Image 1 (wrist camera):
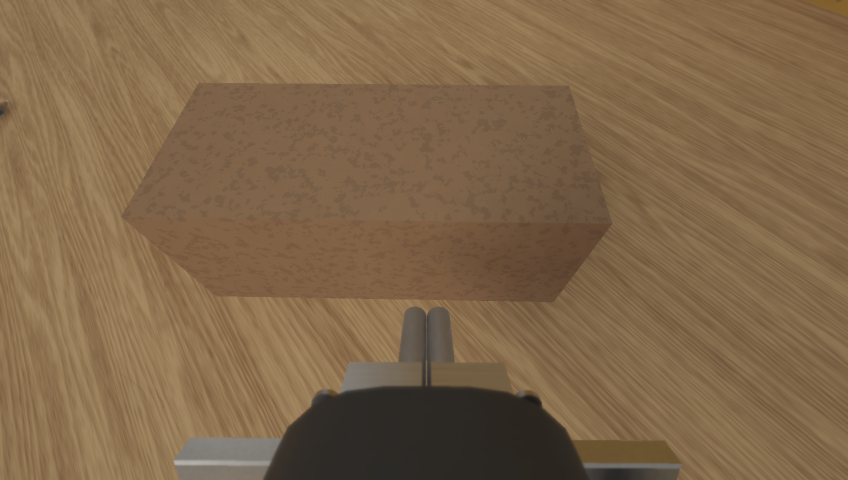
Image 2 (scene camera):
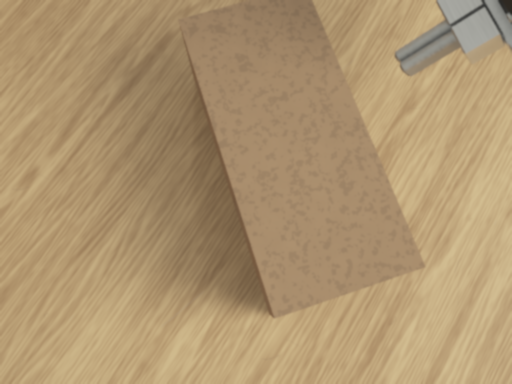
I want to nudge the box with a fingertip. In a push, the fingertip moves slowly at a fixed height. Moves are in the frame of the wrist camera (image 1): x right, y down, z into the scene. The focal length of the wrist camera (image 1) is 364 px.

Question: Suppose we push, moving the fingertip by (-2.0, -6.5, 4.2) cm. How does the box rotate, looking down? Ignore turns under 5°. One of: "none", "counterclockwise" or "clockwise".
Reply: none

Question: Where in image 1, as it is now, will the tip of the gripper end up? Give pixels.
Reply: (381, 161)

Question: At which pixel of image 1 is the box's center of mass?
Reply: (383, 196)

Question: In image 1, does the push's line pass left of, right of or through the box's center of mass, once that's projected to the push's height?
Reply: Through it

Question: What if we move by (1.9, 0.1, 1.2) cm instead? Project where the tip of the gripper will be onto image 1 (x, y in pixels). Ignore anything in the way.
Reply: (476, 323)

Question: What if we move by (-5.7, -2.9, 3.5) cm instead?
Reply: (295, 242)
